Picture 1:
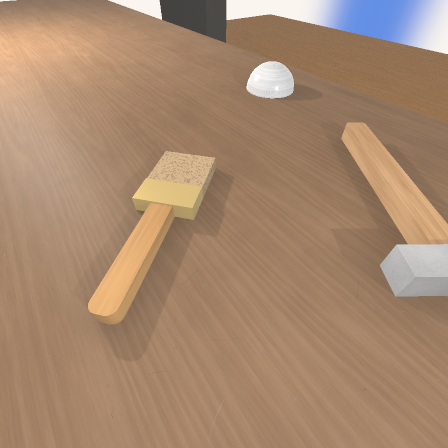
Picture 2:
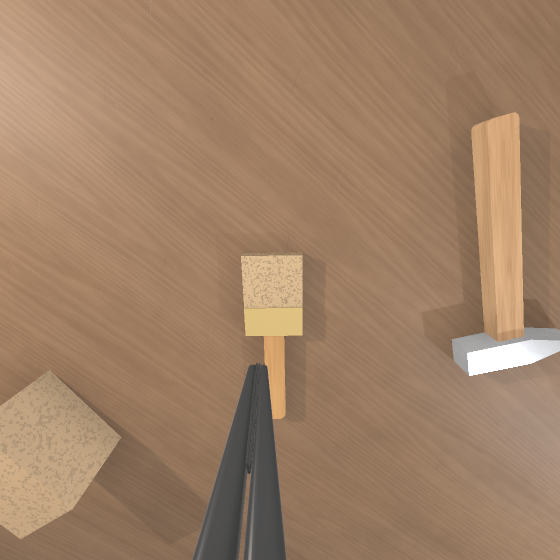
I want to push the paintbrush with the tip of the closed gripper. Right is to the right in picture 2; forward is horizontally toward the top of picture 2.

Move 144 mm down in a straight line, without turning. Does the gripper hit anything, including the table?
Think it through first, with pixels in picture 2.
Path of the gripper's tip: (258, 370) to (274, 273)
Height above the table: 137 mm to -8 mm
After 123 mm, a finger hits the paintbrush at (273, 284).
Answer: Yes
